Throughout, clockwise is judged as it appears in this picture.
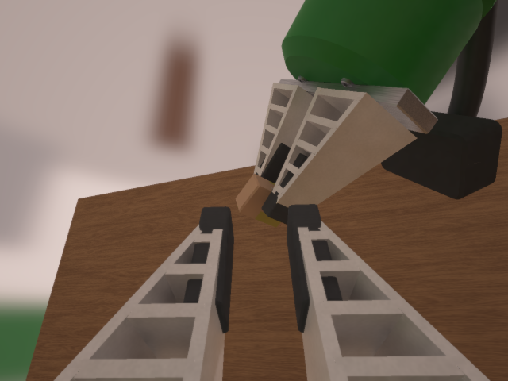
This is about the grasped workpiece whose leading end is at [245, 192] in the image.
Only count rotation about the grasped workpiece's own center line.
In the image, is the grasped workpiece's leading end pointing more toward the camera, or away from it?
Toward
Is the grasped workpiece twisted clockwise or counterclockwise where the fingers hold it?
Clockwise
